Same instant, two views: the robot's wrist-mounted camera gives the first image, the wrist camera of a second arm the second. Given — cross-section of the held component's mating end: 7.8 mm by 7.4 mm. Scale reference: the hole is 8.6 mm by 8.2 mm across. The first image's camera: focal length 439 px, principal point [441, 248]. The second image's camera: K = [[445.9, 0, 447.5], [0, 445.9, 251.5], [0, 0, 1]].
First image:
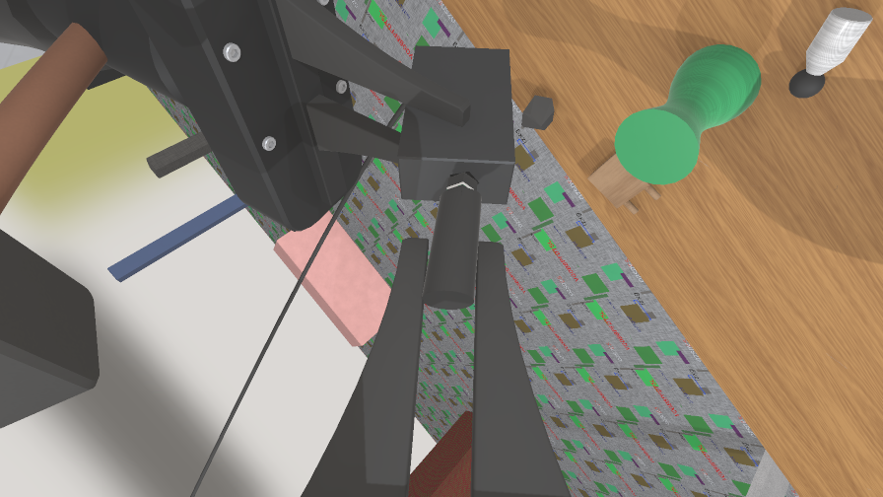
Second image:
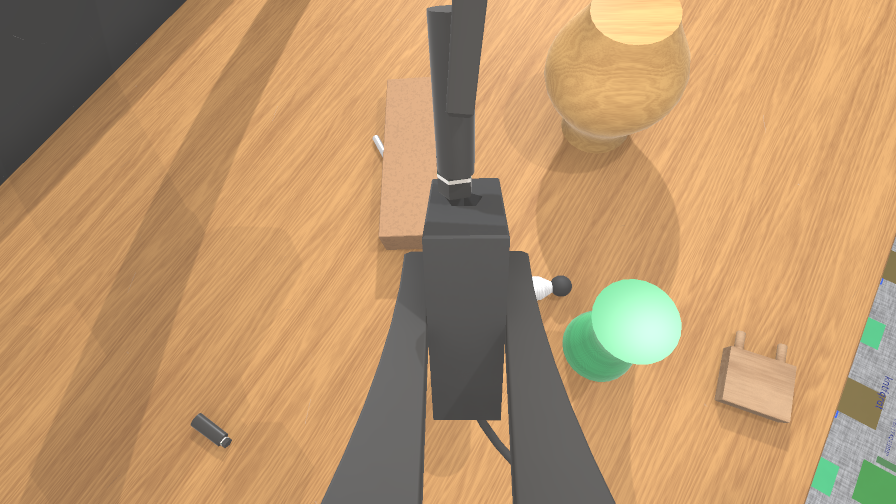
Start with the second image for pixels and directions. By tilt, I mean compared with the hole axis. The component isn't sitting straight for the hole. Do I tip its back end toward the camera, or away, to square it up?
Away

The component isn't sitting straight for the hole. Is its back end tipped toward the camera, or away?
Toward

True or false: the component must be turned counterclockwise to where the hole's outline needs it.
False

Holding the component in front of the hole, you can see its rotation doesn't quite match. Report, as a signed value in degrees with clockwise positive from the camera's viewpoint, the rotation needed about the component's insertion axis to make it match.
+15 degrees

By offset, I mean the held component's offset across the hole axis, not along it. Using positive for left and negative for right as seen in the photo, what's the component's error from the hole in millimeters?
+1.6 mm

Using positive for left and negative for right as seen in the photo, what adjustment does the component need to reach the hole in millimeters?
-1.6 mm
